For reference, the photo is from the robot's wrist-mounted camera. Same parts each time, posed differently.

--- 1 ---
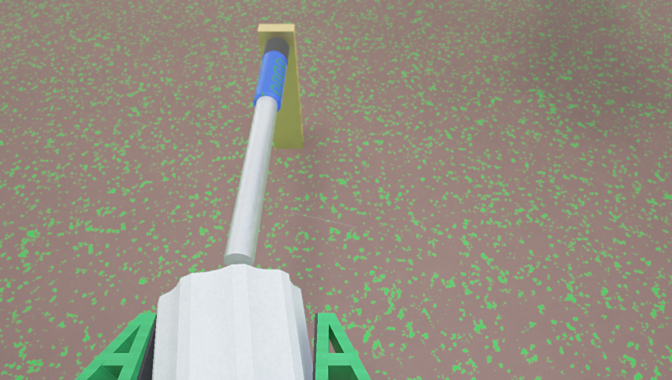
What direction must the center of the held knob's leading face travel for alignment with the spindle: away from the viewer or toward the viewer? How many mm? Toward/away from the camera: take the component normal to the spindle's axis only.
0.0 mm
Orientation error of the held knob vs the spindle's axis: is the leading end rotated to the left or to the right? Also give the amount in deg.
left, 11°
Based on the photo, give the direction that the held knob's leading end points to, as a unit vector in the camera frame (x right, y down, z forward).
[-0.20, -0.74, 0.64]
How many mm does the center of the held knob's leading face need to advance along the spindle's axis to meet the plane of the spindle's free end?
9.8 mm

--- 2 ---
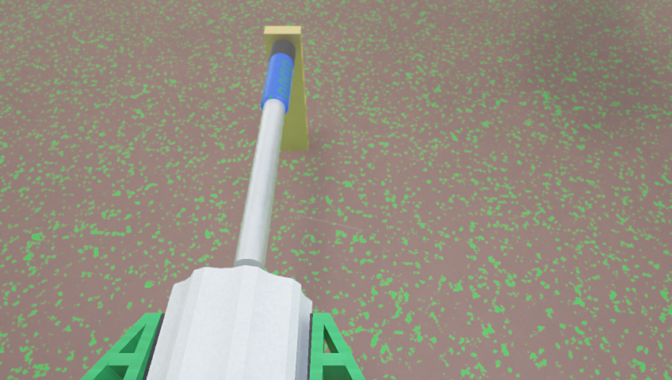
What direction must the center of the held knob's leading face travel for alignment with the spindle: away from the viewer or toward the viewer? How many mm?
0.0 mm
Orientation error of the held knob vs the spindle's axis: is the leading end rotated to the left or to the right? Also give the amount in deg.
0°
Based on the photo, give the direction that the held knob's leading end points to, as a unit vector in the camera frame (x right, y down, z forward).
[0.00, -0.74, 0.67]
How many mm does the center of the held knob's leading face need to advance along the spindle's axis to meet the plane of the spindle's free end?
8.4 mm
